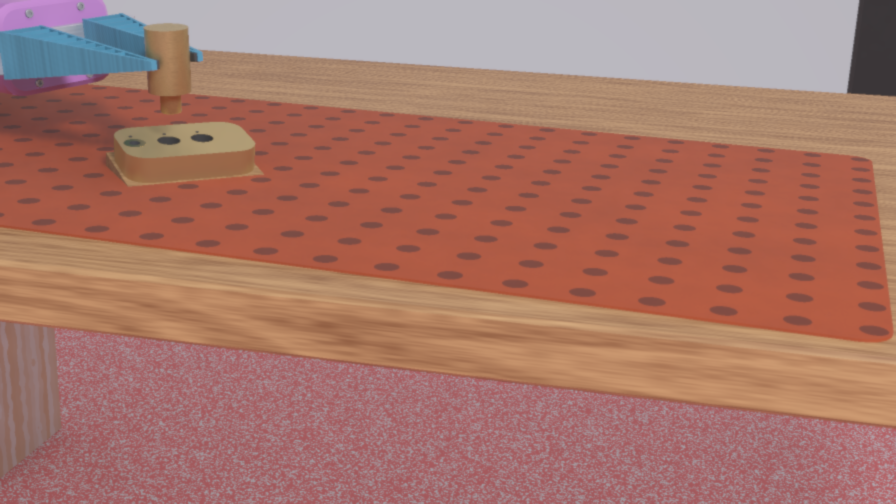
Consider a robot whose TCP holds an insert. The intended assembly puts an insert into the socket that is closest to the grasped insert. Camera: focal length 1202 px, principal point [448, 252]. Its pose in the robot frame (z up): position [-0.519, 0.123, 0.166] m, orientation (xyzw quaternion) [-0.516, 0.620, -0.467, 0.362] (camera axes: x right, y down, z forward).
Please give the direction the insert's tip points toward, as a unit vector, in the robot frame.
[0.06, -0.02, -1.00]

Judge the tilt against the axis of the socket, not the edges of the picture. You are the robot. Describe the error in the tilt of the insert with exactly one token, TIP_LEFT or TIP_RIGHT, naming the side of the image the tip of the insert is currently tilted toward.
TIP_RIGHT

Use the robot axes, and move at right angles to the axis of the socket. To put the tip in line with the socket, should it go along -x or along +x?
+x

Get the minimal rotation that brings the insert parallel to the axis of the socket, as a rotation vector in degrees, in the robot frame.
[4, -6, 0]

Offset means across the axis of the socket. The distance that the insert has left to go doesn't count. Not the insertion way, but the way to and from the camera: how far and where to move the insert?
3.4 mm farther from the camera

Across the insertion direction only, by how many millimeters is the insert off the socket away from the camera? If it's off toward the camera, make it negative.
-3.4 mm

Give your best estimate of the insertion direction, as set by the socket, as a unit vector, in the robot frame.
[0.16, 0.05, -0.99]
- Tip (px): [171, 111]
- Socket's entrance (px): [168, 140]
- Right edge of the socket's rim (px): [180, 140]
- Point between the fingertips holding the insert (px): [177, 61]
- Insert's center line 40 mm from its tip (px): [166, 38]
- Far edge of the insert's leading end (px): [171, 109]
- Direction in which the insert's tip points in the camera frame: [-0.02, 0.93, 0.36]

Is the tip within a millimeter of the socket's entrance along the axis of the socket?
No
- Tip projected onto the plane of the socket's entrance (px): [171, 142]
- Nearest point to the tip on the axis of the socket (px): [169, 109]
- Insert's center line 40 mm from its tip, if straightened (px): [172, 40]
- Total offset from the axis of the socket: 3.6 mm
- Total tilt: 7.1 degrees
